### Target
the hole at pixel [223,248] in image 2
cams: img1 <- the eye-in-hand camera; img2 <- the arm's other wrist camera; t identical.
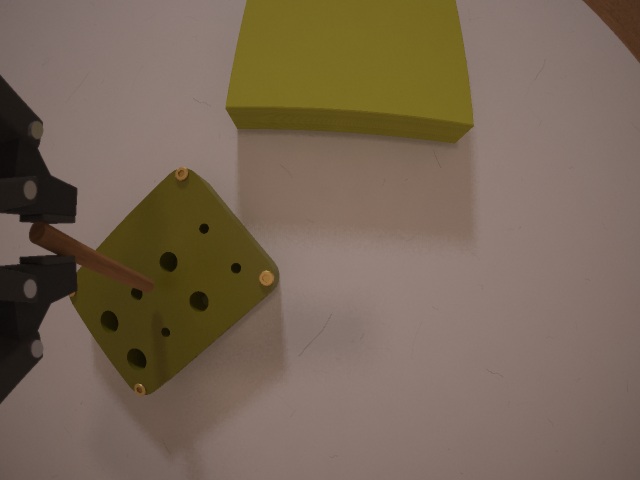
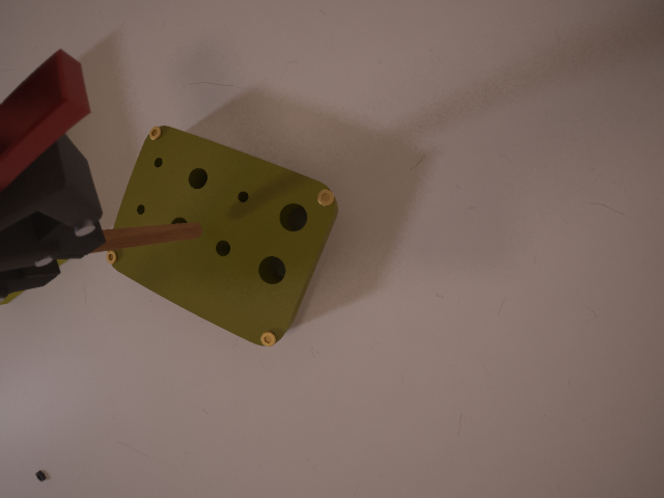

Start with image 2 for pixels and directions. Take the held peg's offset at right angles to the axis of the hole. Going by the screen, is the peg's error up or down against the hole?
The error is up on the screen.
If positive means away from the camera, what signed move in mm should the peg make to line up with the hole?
-9.4 mm
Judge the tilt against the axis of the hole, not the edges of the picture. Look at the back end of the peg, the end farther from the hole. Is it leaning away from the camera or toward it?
Away
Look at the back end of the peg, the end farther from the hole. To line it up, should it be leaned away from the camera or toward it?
Toward it
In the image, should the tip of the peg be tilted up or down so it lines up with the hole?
down
